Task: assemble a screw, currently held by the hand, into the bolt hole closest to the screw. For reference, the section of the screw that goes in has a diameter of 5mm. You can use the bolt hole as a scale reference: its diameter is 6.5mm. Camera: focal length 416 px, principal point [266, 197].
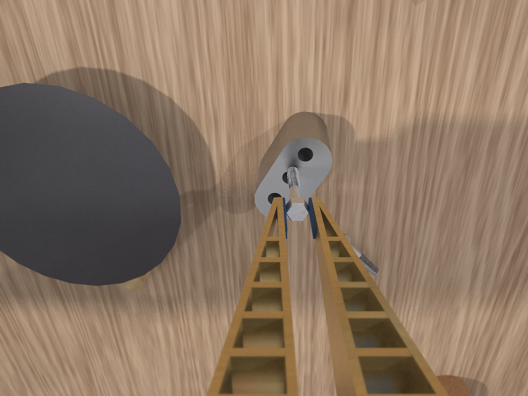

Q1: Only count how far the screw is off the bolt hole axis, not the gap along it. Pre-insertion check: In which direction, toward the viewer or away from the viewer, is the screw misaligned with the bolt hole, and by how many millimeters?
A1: Toward the viewer, 3.5 mm

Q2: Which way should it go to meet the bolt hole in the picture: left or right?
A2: Left

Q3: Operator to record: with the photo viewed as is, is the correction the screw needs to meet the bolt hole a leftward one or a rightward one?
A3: Leftward

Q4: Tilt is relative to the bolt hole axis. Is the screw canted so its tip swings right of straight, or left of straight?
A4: Left

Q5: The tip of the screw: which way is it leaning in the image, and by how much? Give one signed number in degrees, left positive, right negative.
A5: 4°
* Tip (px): [292, 171]
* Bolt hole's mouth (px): [289, 177]
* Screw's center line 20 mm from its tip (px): [295, 196]
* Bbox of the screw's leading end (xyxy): [287, 166, 298, 176]
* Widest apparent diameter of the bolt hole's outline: 15 px
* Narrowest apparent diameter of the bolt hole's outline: 13 px
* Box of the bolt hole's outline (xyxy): [282, 170, 297, 184]
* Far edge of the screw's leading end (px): [292, 176]
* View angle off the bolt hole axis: 28 degrees
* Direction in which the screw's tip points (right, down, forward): [0.00, -0.52, 0.86]
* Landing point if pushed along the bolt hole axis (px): [292, 170]
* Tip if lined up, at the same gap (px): [289, 178]
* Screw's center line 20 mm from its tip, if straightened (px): [292, 196]
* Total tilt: 4 degrees
